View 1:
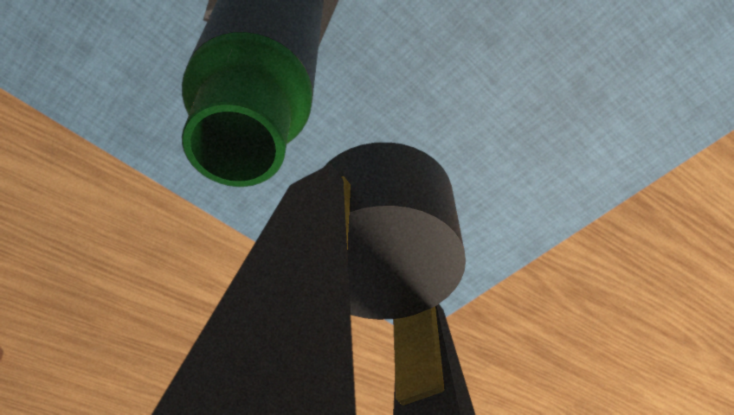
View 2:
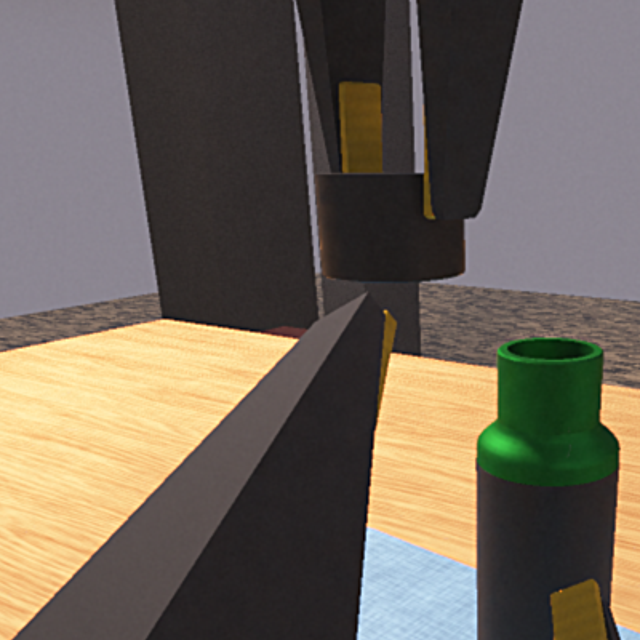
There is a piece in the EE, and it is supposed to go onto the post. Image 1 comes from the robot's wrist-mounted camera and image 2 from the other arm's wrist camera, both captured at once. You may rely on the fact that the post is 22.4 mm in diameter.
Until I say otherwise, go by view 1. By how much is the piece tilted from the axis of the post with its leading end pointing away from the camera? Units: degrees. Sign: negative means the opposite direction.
0
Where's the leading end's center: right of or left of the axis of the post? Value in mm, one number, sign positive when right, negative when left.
32
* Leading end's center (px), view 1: (381, 200)
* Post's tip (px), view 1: (233, 147)
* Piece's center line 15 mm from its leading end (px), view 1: (384, 252)
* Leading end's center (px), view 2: (394, 272)
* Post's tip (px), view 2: (550, 348)
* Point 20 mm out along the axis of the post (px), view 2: (553, 251)
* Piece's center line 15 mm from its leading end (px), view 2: (391, 194)
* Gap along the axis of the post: 16 mm
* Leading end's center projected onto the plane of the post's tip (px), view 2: (397, 350)
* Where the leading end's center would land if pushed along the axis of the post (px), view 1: (379, 154)
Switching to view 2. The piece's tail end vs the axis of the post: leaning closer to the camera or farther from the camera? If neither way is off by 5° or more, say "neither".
neither
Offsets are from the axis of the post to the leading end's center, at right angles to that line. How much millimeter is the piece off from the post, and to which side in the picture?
32 mm to the left
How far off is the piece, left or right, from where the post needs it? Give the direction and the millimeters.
32 mm left
